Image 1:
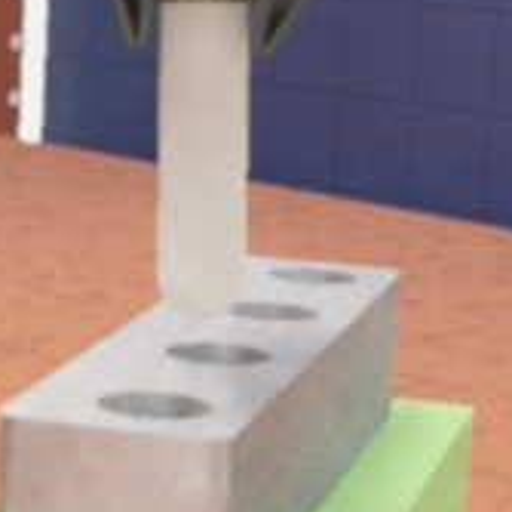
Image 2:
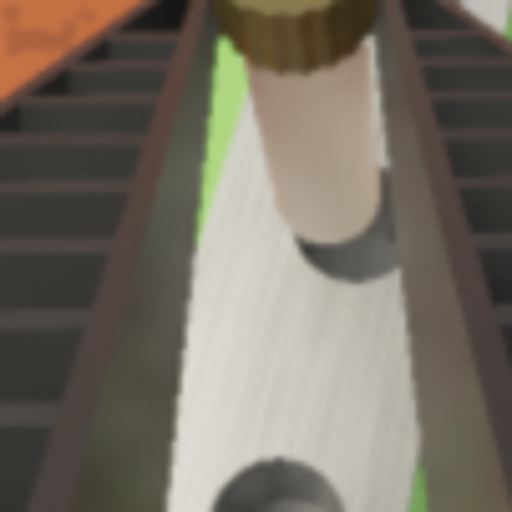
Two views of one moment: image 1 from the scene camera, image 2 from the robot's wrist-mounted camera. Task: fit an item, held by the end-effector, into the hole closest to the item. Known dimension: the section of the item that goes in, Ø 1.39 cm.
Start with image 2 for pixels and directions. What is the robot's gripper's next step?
Tilt the item's tail end 2° right and 4° toward the camera, pivoting on its lower end. Shift the item 3.2 mm right. Then guide it straight in.
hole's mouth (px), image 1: (218, 353)
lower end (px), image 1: (200, 318)
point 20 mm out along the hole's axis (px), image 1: (225, 231)
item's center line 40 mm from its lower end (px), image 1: (203, 69)
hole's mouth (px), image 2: (354, 220)
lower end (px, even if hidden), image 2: (330, 211)
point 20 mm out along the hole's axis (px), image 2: (353, 162)
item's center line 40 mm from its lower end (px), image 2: (306, 56)
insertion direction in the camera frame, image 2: [0.05, 0.54, 0.84]
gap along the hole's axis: 5.8 mm
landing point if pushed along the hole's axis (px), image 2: (331, 227)
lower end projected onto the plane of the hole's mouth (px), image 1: (198, 353)
